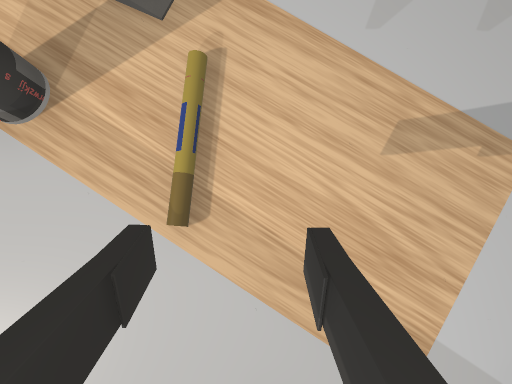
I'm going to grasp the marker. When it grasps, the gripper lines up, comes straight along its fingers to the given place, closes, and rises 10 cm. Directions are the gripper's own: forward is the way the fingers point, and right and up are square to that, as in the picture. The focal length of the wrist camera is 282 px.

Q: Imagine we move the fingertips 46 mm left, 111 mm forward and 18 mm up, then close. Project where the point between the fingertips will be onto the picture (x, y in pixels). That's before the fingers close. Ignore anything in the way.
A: (180, 142)

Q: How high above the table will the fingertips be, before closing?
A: 23 mm

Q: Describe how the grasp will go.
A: The fingers miss it, and close on air.
